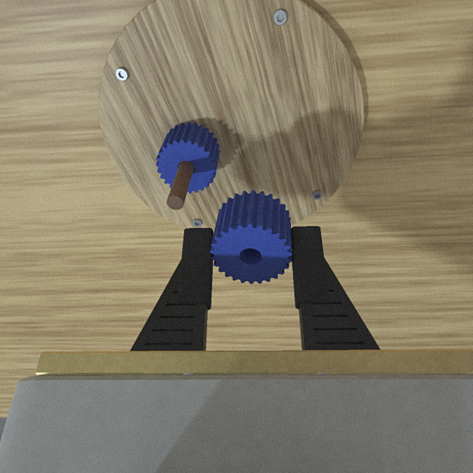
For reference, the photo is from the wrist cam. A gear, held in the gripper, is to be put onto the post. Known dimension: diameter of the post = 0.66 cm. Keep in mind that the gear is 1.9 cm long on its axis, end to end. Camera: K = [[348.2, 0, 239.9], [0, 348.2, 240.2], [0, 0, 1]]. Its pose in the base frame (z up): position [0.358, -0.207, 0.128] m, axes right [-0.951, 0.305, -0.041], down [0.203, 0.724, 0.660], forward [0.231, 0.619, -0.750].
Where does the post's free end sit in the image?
(175, 203)
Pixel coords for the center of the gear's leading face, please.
(253, 221)
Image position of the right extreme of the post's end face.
(183, 204)
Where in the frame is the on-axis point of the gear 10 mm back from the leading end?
(252, 238)
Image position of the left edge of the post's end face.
(166, 201)
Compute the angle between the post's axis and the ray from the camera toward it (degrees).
37.3°
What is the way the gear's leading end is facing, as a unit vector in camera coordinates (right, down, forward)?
[0.09, -0.66, 0.75]
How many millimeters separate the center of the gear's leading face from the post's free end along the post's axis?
8.4 mm
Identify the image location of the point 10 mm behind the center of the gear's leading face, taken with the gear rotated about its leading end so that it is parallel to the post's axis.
(253, 238)
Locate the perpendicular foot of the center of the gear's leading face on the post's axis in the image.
(171, 216)
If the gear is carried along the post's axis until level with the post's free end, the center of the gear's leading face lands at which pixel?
(254, 207)
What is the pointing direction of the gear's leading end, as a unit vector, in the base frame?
[-0.04, 0.01, -1.00]
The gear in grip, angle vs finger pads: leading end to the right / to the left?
right
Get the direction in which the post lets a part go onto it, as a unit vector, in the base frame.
[0.00, 0.00, -1.00]
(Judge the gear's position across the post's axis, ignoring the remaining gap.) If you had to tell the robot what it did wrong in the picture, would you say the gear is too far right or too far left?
I'd say it's too far right.
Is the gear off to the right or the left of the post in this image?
The right
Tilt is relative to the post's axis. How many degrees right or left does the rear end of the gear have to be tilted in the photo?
2.5° right.
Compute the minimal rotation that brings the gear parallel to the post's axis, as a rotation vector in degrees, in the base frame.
[-1, -2, 0]
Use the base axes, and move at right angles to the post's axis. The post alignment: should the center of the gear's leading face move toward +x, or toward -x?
+x
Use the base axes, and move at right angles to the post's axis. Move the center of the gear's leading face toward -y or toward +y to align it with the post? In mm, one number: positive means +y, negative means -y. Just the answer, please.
-10.5
